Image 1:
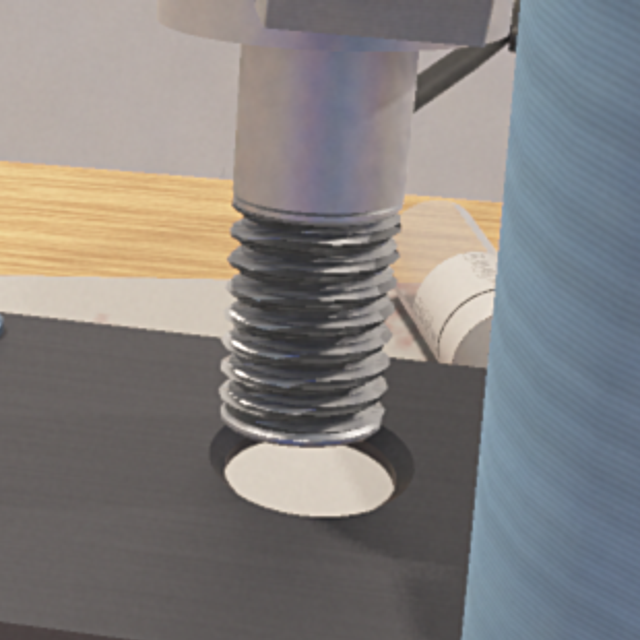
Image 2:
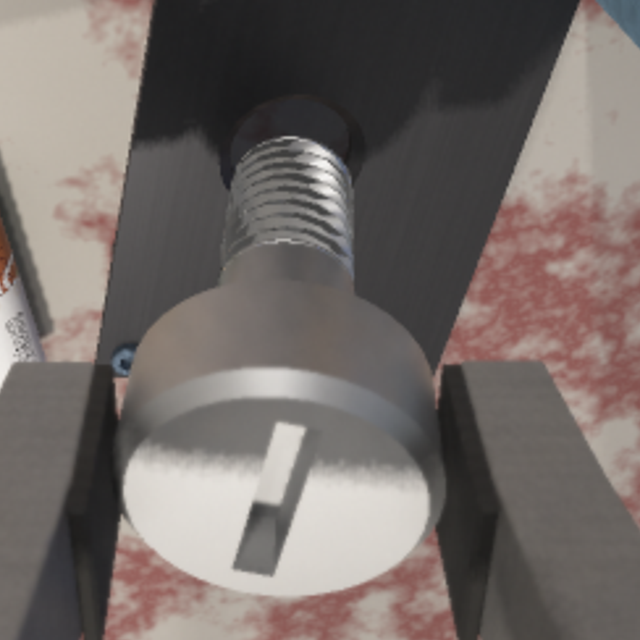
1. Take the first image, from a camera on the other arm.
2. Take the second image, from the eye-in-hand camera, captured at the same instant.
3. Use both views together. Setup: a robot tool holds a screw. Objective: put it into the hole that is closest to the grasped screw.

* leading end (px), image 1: (300, 421)
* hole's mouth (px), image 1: (311, 458)
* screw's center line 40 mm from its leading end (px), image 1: (327, 73)
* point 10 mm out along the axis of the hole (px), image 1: (320, 385)
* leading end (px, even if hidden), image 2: (291, 183)
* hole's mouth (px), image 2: (293, 158)
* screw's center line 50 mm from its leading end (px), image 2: (279, 426)
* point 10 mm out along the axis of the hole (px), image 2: (304, 193)
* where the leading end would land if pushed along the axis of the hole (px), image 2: (286, 167)
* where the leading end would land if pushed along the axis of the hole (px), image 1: (296, 453)

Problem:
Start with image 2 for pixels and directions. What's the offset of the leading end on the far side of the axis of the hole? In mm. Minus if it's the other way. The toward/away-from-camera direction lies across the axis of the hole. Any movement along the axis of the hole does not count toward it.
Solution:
1.4

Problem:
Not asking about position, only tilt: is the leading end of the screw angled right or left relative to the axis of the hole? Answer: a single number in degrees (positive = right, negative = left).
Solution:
12

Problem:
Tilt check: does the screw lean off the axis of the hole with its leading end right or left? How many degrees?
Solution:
right, 12°

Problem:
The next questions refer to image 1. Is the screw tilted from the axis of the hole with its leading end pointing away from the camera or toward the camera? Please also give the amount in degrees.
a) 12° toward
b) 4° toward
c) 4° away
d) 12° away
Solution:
a
